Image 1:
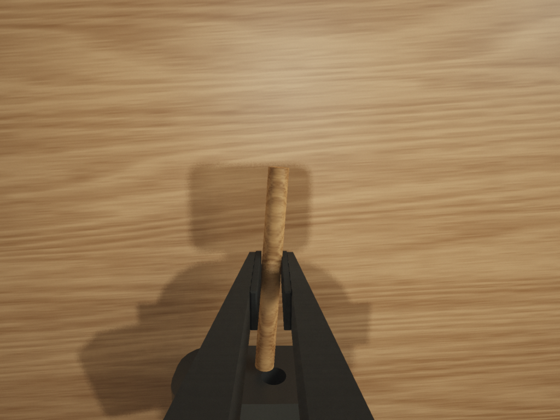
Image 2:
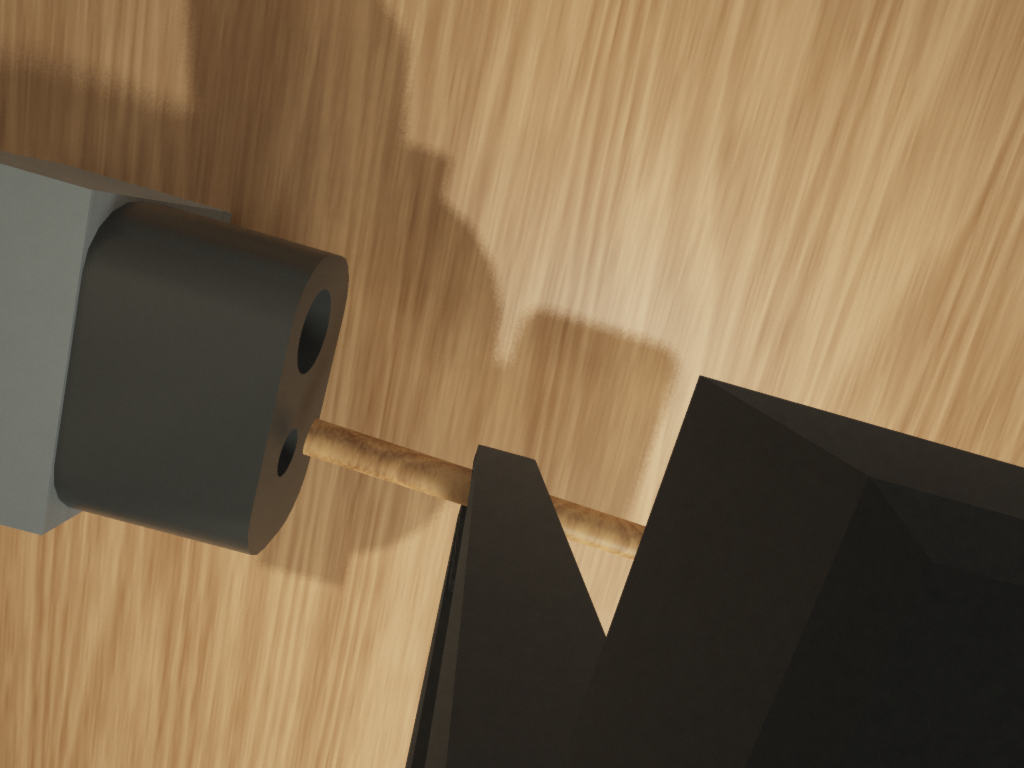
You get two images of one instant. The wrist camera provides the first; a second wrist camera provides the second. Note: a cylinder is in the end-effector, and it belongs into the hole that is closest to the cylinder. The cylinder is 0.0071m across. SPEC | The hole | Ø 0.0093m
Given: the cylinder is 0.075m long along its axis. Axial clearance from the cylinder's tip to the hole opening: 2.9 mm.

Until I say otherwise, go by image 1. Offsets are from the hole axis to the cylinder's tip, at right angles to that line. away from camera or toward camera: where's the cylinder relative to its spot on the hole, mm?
away from camera, 2.1 mm
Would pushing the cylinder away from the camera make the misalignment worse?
Yes
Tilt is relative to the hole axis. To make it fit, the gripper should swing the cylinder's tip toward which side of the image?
Right
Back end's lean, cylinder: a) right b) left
a
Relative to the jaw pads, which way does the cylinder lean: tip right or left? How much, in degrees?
Left, 4°
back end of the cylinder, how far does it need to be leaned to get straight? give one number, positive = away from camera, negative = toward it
-3°
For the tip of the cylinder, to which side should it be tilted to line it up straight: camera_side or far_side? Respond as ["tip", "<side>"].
["tip", "far_side"]
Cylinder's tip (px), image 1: (264, 365)
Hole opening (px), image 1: (273, 375)
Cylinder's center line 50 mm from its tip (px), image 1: (273, 237)
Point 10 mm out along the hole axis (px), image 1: (273, 352)
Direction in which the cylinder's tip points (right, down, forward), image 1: [-0.07, 0.98, 0.17]
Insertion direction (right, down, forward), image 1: [0.00, 0.98, 0.22]
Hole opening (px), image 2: (287, 452)
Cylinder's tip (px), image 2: (310, 436)
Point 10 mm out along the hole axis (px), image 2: (339, 466)
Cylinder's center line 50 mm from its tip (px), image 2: (555, 515)
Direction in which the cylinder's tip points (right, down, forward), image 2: [-0.94, -0.33, -0.11]
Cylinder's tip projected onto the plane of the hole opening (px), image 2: (295, 432)
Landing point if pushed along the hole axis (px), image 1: (264, 372)
